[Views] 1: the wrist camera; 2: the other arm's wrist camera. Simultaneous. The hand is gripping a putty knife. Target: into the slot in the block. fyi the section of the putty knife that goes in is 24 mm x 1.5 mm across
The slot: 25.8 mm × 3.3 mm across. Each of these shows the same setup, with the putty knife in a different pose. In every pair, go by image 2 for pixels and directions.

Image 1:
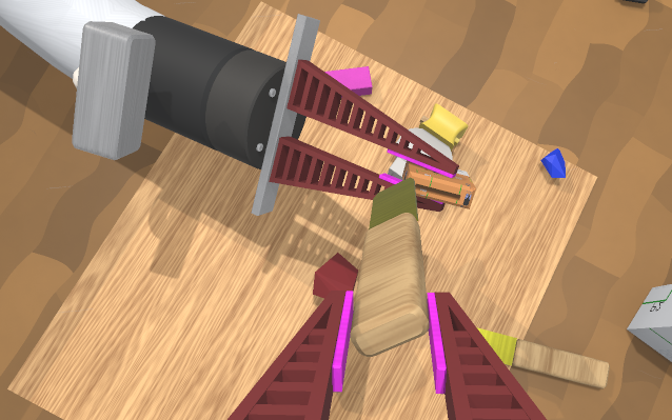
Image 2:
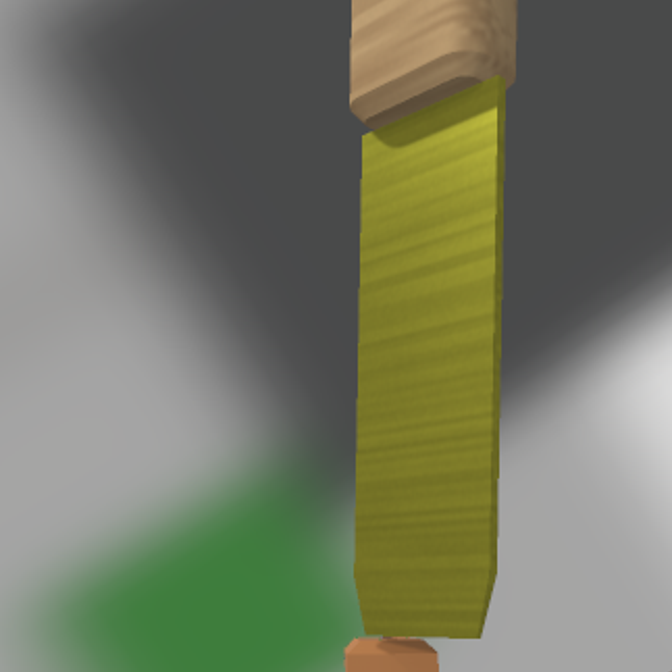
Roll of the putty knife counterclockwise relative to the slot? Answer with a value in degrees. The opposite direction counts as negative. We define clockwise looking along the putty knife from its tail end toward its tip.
42
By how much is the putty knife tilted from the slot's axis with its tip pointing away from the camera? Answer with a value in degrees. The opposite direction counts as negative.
0
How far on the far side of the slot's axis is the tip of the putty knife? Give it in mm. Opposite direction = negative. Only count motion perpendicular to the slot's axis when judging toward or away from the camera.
-23.9
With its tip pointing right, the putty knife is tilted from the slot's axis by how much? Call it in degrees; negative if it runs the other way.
-2
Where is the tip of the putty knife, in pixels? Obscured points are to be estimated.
[420, 637]
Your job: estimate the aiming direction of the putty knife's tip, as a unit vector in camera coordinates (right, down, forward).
[-0.02, 1.00, -0.01]
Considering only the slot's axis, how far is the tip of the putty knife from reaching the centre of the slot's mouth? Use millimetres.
0.4 mm

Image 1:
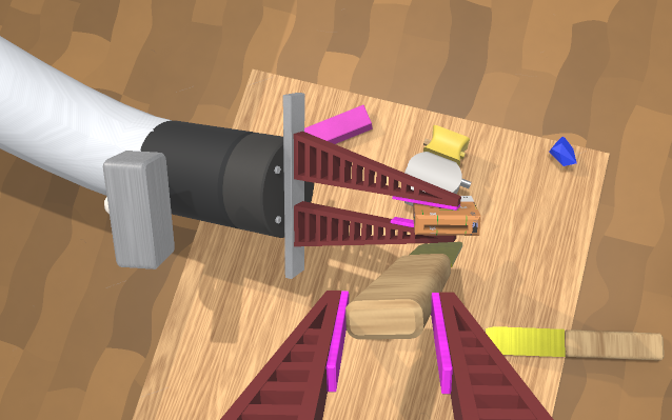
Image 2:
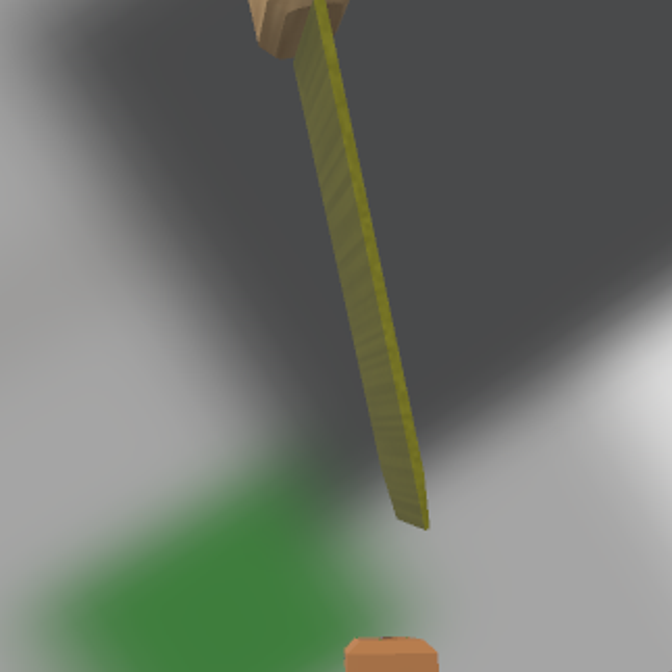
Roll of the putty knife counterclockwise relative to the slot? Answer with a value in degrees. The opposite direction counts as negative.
7
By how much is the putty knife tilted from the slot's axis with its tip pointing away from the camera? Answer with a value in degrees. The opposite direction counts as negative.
13
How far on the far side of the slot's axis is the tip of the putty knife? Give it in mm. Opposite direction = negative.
-3.1
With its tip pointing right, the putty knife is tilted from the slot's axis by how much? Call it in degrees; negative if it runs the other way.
11
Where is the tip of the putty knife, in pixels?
[412, 523]
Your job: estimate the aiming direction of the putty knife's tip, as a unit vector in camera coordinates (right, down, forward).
[0.21, 0.96, 0.20]
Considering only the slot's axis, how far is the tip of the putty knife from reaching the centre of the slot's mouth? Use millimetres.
17.1 mm

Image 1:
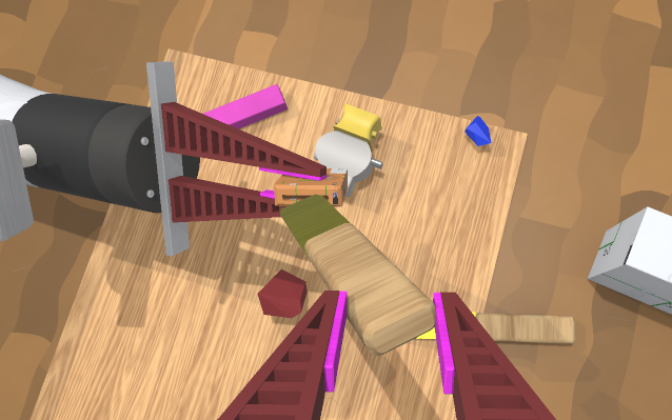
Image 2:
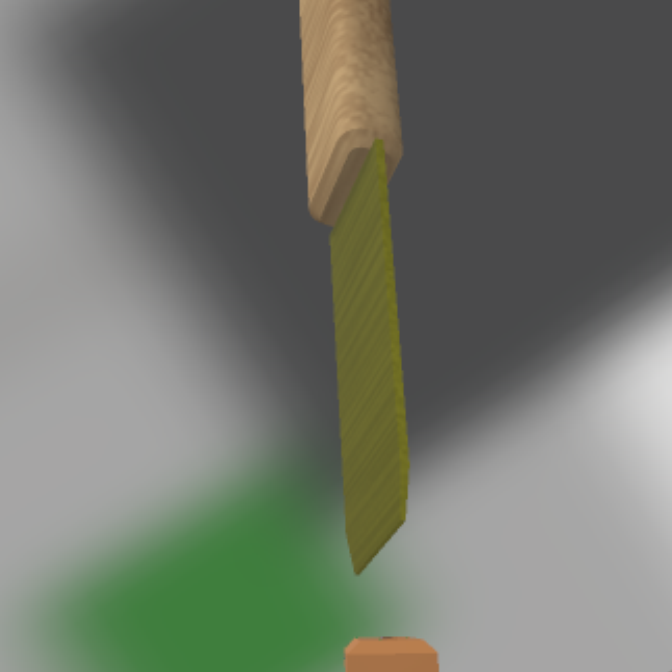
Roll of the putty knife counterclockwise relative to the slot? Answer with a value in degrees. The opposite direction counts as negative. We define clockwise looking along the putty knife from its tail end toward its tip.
19
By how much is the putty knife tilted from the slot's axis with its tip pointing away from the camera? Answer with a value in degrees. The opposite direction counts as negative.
-21
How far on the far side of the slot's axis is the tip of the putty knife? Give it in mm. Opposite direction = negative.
-1.7
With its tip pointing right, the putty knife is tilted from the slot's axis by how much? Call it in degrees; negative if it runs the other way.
3
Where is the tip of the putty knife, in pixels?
[378, 549]
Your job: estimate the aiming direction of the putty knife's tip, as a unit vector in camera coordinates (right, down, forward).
[0.06, 0.93, -0.36]
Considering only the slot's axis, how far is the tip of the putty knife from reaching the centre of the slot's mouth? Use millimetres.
13.5 mm

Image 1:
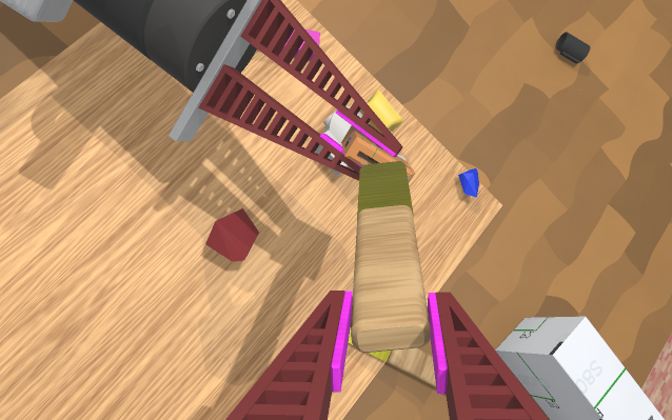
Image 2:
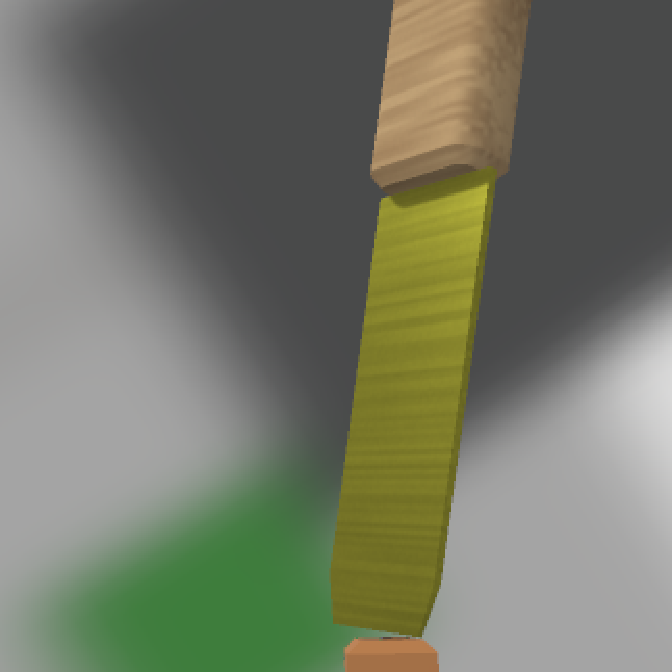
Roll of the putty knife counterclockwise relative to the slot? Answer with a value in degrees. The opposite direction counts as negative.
39
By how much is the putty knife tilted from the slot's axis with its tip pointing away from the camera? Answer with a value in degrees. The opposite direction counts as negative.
1
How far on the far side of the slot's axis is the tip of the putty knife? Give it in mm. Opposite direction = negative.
1.0
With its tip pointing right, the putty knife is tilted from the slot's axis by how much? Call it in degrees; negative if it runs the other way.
-9
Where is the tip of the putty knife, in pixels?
[375, 630]
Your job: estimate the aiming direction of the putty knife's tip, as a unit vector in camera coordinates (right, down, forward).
[-0.13, 0.99, 0.00]
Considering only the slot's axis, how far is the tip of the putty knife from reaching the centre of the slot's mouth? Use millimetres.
1.3 mm
